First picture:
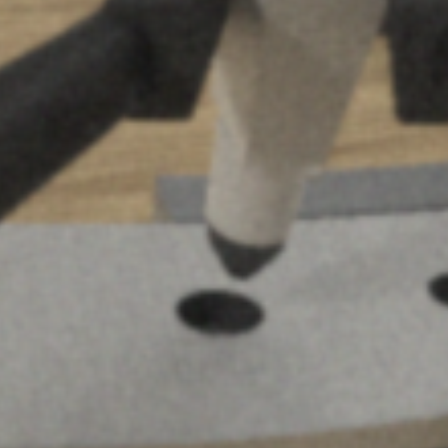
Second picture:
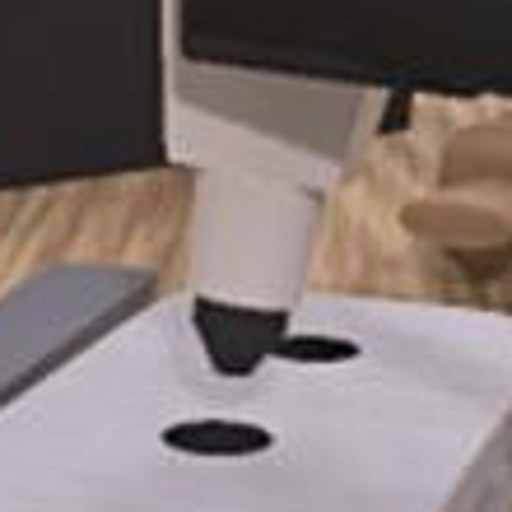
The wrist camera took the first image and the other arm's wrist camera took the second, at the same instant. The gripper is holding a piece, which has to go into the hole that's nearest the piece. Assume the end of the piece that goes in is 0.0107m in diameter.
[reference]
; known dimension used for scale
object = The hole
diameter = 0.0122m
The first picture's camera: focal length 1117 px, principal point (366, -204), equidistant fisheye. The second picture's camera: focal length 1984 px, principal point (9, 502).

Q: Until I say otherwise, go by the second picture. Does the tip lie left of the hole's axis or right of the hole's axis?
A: Right
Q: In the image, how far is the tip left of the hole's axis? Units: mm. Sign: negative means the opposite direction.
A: -1
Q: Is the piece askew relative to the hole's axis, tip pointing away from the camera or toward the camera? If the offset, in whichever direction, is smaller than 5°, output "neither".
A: neither
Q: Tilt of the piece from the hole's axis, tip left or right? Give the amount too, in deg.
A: Left, 7°
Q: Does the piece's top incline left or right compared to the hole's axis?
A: Right
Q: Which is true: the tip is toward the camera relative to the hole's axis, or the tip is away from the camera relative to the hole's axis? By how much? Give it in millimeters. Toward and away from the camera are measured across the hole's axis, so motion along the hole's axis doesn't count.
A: Away, 2 mm
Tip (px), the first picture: (240, 271)
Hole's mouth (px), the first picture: (219, 311)
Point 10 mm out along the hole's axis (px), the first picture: (224, 251)
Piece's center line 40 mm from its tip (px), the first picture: (288, 9)
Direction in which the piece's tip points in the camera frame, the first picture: [-0.19, 0.97, 0.18]
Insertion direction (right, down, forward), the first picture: [-0.11, 0.99, 0.10]
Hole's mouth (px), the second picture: (217, 437)
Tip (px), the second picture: (232, 372)
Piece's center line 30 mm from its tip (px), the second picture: (273, 104)
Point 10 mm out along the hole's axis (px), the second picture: (219, 352)
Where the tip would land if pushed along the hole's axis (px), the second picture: (230, 432)
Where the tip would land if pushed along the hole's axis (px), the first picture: (236, 314)
